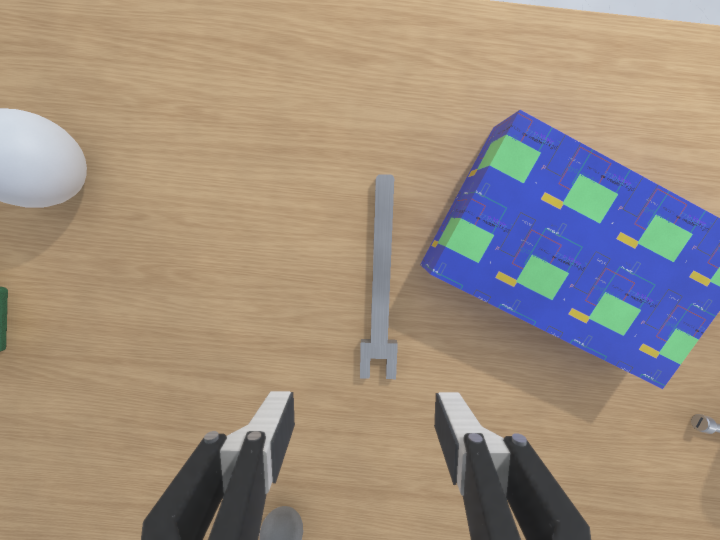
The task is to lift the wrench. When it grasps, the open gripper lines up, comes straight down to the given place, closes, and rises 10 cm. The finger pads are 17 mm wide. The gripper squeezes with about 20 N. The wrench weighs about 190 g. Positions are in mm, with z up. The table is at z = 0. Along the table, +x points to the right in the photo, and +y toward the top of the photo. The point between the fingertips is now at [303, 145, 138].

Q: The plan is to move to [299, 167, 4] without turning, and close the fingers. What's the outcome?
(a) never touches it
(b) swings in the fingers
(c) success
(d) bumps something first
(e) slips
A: c
